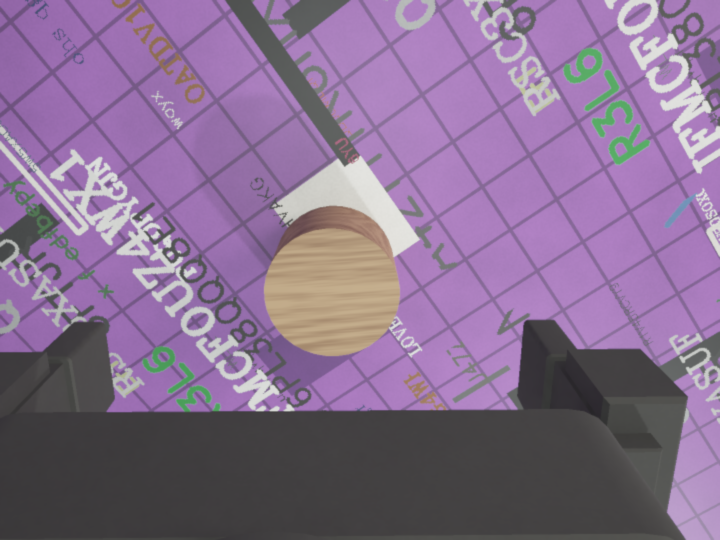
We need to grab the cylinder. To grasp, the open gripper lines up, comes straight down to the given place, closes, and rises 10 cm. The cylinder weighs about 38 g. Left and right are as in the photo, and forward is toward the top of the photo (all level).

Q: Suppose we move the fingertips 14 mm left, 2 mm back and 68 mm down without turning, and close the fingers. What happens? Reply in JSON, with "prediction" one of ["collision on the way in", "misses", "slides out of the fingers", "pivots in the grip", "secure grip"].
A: {"prediction": "secure grip"}
